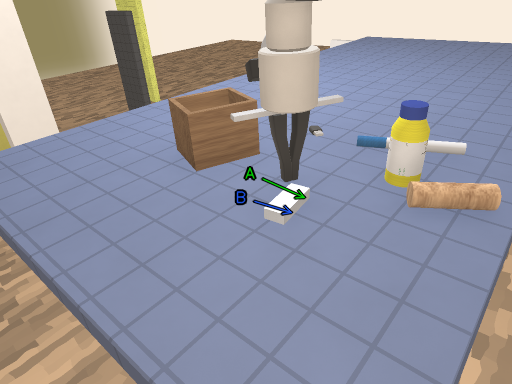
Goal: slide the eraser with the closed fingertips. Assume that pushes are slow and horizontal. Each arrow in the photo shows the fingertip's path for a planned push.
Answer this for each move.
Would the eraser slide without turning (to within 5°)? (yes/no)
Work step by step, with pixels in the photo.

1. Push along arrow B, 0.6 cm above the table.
Center of mass: [287, 202]
Path: [254, 201] to [291, 212]
Looking along the push, its line passes 1.4 cm right of the center of mass.
Pushing on the right turns it counterclockwise.
Answer: no
